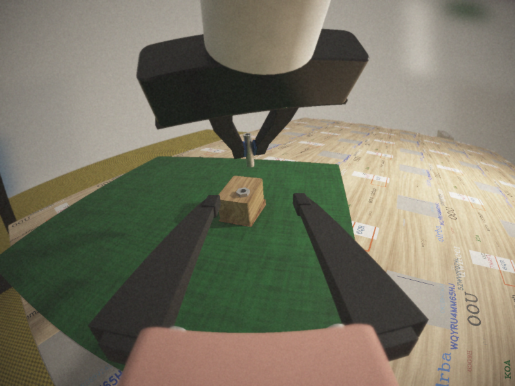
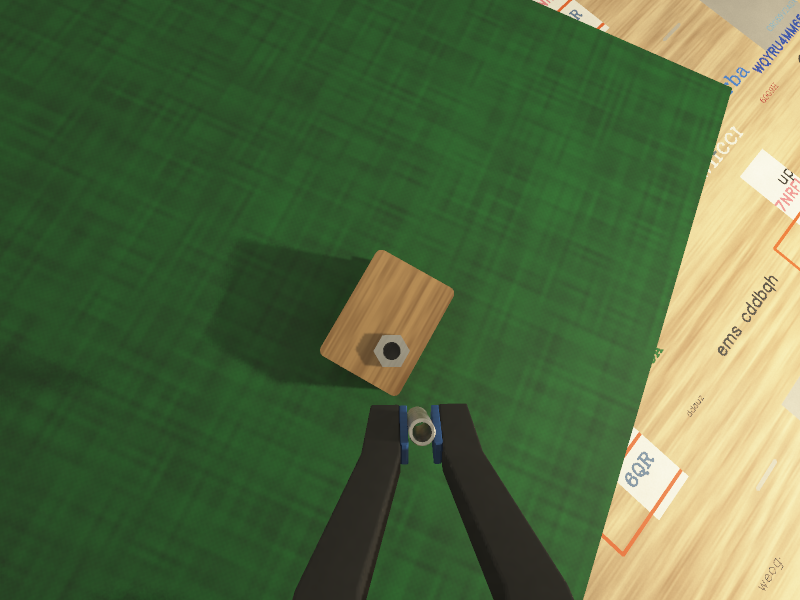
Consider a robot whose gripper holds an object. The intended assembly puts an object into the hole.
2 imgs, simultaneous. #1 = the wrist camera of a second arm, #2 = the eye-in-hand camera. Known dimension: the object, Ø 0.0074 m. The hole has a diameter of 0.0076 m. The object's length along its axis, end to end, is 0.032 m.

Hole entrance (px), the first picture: (242, 190)
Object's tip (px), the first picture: (250, 165)
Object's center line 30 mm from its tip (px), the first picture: (247, 136)
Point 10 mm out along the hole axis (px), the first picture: (241, 183)
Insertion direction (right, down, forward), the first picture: [0.07, 0.83, 0.55]
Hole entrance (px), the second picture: (391, 351)
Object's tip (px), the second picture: (417, 417)
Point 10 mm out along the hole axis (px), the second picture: (391, 350)
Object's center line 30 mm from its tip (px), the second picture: (421, 431)
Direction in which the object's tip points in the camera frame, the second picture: [-0.01, 0.12, 0.99]
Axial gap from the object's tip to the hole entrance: 41.0 mm
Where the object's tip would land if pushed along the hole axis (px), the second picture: (412, 405)
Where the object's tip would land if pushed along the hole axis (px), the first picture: (254, 200)
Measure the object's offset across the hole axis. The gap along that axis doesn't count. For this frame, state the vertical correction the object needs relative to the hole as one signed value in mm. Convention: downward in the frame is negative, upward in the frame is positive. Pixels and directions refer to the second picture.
+22.6 mm
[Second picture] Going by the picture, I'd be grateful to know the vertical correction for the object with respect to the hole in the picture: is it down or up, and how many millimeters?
Up, 22.6 mm
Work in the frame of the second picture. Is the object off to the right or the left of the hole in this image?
The right
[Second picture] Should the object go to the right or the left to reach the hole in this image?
The left
